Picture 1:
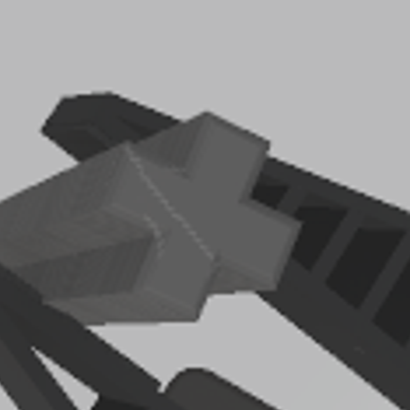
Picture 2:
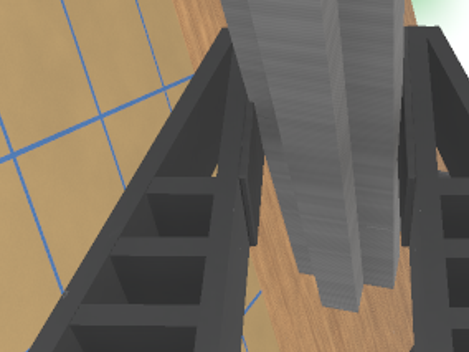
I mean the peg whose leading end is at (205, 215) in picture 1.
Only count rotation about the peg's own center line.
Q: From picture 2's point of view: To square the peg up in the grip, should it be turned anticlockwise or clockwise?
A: Anticlockwise

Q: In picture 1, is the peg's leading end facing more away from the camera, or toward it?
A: Toward

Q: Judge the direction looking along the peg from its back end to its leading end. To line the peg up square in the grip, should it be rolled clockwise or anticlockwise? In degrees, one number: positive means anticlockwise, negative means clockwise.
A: +11

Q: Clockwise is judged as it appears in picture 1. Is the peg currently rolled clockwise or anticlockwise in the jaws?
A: Anticlockwise

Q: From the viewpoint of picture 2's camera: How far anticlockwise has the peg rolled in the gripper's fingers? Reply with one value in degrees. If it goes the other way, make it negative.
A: -11
